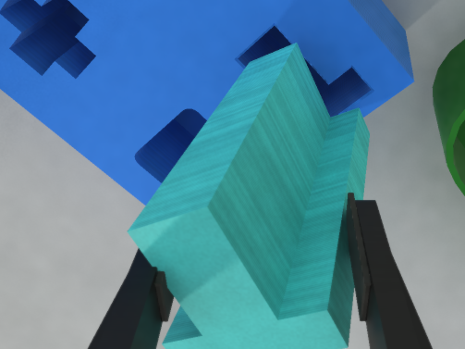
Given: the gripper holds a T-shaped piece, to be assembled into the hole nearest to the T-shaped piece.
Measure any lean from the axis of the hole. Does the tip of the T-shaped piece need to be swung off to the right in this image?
No.
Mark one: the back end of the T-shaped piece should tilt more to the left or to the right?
right
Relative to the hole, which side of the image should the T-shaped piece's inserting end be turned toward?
Left
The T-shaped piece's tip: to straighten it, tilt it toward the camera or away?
Toward, by 3°.
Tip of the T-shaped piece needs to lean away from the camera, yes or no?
No
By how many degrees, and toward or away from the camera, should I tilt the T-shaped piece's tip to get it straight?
3 degrees, toward the camera.
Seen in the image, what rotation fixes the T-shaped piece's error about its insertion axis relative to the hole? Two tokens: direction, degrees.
anticlockwise 17
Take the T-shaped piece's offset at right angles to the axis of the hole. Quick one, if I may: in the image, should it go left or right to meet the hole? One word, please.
left
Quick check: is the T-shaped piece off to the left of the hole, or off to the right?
It's off to the right.
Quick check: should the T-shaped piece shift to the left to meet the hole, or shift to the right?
It should shift to the left.
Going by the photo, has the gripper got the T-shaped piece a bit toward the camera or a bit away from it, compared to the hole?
A bit away from the camera, 2 mm.
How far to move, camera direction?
2 mm toward the camera.
